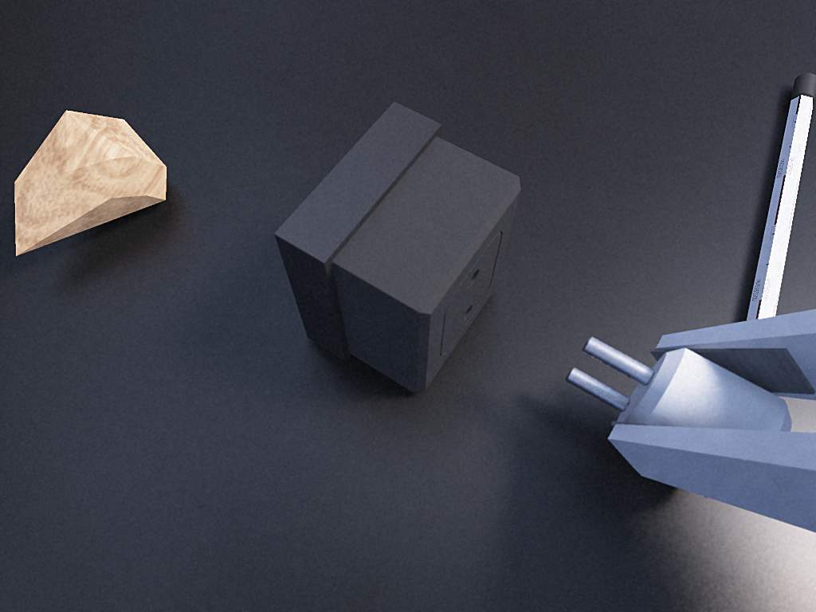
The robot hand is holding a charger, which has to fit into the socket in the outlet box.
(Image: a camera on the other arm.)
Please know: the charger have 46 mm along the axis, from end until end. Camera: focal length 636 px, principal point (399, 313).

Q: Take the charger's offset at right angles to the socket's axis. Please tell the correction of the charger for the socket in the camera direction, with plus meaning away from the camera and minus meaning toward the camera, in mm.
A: -2 mm
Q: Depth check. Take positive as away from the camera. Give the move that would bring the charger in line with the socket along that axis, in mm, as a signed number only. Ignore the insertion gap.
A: -2
